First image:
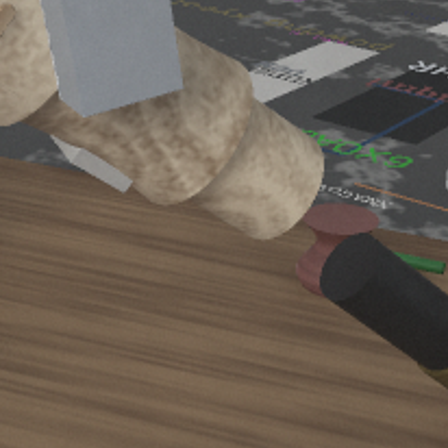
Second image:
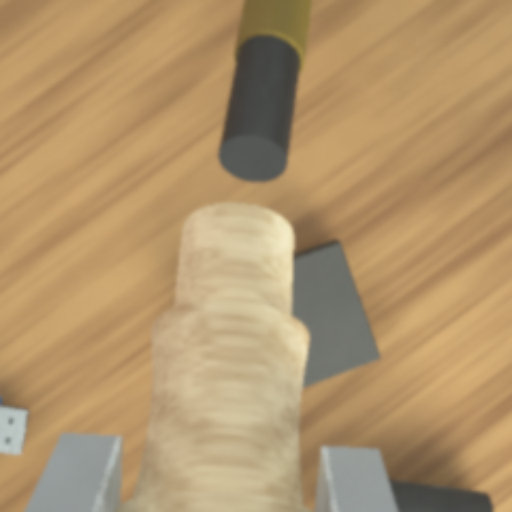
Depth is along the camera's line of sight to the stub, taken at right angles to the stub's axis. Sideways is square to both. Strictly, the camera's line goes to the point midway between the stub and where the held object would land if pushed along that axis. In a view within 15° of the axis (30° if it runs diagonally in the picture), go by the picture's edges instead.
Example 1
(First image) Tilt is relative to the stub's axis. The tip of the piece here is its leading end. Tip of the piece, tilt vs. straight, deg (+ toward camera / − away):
-4°
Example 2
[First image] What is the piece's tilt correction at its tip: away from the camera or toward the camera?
The tip needs 4° toward the camera.
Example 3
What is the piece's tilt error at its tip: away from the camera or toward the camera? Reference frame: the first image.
The tip is off by 4° away from the camera.
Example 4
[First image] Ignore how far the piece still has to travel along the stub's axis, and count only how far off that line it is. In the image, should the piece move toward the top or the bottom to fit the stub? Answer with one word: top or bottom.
bottom
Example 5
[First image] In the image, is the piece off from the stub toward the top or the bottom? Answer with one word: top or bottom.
top
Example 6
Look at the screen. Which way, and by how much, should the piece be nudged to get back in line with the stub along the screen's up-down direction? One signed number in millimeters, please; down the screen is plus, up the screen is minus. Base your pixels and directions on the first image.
+5 mm
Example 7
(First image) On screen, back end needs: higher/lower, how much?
Higher, 4°
